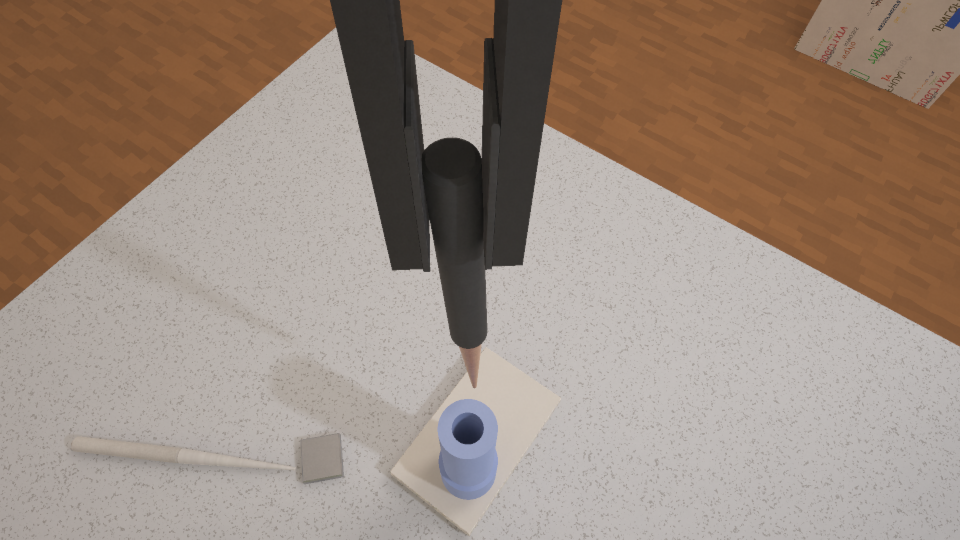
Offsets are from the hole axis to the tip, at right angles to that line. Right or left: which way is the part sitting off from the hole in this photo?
right

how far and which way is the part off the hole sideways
2.3 mm right

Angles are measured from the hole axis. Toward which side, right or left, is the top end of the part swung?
left

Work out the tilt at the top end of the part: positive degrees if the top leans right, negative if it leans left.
-2°

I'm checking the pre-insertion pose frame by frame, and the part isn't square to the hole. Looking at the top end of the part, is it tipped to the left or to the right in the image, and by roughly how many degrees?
To the left, about 2°

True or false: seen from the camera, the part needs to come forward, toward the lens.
True

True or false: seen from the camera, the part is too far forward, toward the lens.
False

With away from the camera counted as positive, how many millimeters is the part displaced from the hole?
14.2 mm
